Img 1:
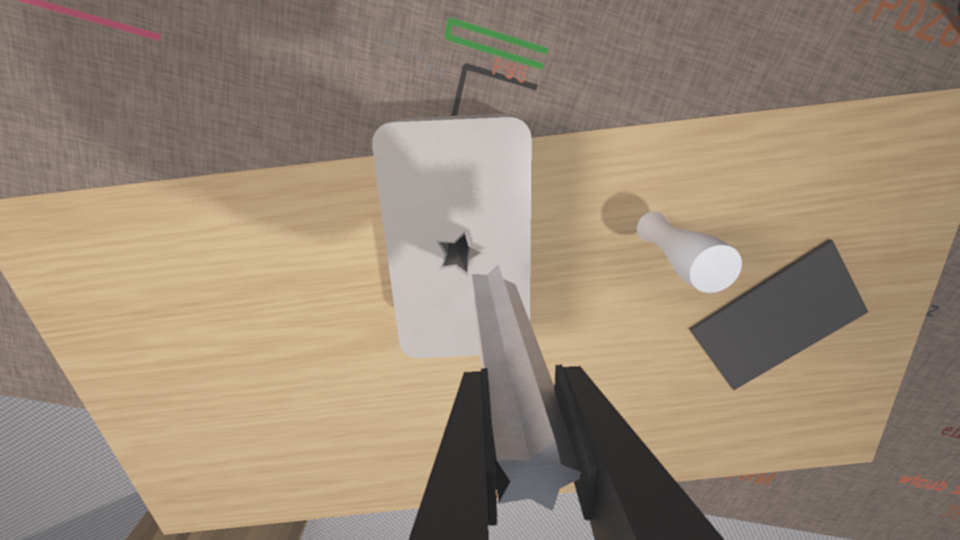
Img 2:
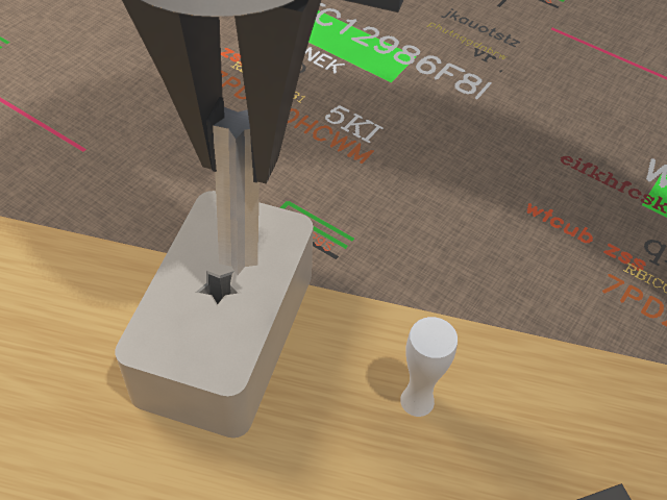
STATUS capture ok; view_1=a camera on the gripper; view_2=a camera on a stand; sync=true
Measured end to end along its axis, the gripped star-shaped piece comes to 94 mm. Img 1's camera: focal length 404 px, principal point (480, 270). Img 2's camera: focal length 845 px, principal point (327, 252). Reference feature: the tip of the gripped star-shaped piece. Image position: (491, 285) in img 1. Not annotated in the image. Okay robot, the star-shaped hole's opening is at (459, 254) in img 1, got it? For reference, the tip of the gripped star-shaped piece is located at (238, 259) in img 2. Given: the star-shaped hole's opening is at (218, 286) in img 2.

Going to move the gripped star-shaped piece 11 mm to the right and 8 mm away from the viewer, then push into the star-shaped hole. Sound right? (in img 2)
Not yet. That move goes the wrong way. Swing the gripped star-shaped piece's rear end 2.5° to the left, pivoting on its leading end. Move the gripped star-shaped piece 11 mm to the left and 8 mm away from the viewer. Then slide it straight in.
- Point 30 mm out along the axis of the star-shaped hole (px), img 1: (458, 279)
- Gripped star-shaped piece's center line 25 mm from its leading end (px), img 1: (498, 314)
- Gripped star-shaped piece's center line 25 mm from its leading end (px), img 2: (238, 227)
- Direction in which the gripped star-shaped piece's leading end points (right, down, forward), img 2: [-0.08, 0.60, 0.80]
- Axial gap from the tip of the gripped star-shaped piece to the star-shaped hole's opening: 33 mm
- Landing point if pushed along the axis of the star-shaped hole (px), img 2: (242, 296)
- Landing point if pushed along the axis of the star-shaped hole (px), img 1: (487, 257)
